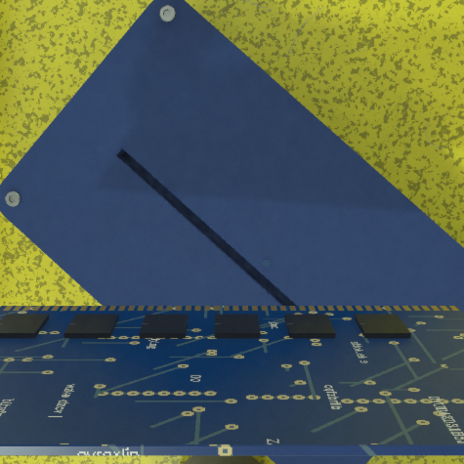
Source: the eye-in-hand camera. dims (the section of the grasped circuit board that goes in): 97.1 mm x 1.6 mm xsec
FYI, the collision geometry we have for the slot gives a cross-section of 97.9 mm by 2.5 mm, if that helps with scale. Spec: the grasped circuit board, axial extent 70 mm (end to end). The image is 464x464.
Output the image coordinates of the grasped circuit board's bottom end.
(228, 309)
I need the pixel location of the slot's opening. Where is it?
(255, 275)
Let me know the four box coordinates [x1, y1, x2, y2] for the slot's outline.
[120, 152, 393, 399]
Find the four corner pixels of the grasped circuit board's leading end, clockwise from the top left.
(12, 305), (444, 305), (444, 312), (13, 312)
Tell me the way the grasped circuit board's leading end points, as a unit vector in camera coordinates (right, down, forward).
[0.00, -0.19, 0.98]
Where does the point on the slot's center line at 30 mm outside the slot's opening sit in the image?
(244, 290)
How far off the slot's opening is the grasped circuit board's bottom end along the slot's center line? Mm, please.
Can't tell exactly from nearly end-on: about 25 to 49 mm. A side view would help.
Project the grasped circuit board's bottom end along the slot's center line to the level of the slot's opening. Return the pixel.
(248, 282)
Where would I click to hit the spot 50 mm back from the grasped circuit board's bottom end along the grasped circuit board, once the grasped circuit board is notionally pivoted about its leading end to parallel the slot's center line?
(190, 361)
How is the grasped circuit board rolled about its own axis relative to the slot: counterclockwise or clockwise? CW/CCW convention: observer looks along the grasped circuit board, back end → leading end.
counterclockwise
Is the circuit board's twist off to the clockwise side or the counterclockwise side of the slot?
counterclockwise
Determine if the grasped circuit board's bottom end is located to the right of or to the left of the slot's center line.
left
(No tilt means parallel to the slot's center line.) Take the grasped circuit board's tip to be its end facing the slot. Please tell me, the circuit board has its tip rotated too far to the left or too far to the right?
Too far to the left.
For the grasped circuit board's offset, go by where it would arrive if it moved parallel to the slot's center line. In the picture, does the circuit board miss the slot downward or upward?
It misses downward in the picture.
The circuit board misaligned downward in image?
Yes
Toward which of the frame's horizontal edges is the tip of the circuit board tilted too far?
Toward the top edge
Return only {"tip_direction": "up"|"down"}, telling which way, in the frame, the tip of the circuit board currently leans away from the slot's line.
{"tip_direction": "up"}
